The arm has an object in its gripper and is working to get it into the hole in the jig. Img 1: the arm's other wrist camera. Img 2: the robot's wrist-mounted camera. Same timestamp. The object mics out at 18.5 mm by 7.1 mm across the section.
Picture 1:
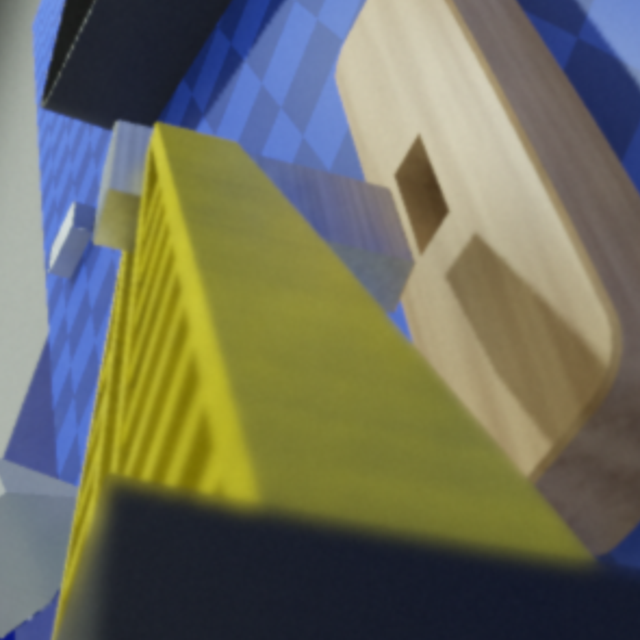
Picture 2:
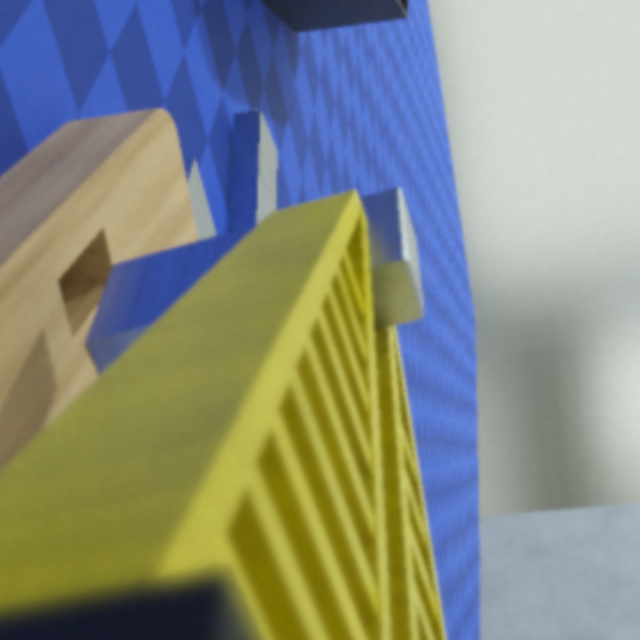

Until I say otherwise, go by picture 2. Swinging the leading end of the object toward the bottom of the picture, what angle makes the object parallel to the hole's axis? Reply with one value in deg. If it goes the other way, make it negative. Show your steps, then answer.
Leading end at [108, 327]
30 mm back along its center line: [363, 261]
If it were straight, that would be at [369, 302]
The difference has a component of 41.6 px toward the top of the picture
At about 9.25 px/mm, that's 41.6 / 9.25 = 4.5 mm
Its rear end leans asin(4.5 / 30) = 9° that way, so its leading end points toward the bottom of the picture
=> -9

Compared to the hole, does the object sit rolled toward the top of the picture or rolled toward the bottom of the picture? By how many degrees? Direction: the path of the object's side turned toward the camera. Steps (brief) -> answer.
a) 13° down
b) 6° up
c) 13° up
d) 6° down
Across its leading end, its midline runs from [97, 301] to [120, 353]
Matched to the hole, that would run from [98, 299] to [119, 355]
So it's rolled about 6° toward the bottom of the picture
=> d

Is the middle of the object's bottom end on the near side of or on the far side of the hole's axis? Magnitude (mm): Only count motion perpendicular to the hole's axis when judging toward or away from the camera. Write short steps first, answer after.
Picture 2: leading end at [108, 327], hole at [88, 280]
Picture 1: leading end at [393, 248], hole at [420, 192]
Let g be the gap along the axis, d the offset away from picture 2's camera, and s the offset downward in picture 2
s ≈ 5.9 mm
In picture 2 it looks 1.7 mm out along the axis: 0.93 g + 0.36 d - 0.01 s = 1.7
In picture 1 it looks 7.4 mm across the axis (down is positive): -0.75 d - 0.66 s = 7.4
Solving: g = 7.7 mm, d = -15.1 mm
=> 15.1 mm to the near side

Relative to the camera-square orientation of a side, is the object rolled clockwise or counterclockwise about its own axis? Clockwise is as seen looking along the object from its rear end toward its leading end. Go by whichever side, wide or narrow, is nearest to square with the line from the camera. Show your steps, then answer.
Across its leading end, its midline runs from [97, 301] to [120, 353]
Square to the camera, that would run from [101, 297] to [116, 358]
So it's rolled about 26° counterclockwise
=> Counterclockwise

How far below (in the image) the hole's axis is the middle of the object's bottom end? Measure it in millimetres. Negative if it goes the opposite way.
5.9

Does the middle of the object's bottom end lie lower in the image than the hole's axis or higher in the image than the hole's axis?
Lower

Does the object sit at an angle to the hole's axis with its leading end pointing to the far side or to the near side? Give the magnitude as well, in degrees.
1° to the near side
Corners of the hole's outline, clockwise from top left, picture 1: [419, 131], [450, 211], [420, 257], [393, 175]
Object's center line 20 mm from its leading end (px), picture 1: [233, 209]
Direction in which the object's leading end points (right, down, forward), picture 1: [0.97, 0.23, 0.10]
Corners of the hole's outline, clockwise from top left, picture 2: [103, 226], [115, 279], [72, 338], [57, 280]
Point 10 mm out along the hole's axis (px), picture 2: [162, 271]
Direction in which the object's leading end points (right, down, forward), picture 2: [-0.96, 0.24, 0.15]
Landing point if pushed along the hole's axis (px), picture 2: [47, 333]
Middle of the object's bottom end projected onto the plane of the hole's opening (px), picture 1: [447, 265]

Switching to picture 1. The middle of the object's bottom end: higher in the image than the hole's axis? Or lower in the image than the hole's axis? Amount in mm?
7.8 mm lower

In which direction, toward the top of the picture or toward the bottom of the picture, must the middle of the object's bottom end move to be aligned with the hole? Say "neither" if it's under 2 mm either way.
Up

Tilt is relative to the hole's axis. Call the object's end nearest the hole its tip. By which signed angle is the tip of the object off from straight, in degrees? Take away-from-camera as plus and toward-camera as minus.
-8°

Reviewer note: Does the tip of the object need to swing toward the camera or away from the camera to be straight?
The tip needs to swing 8° away from the camera.
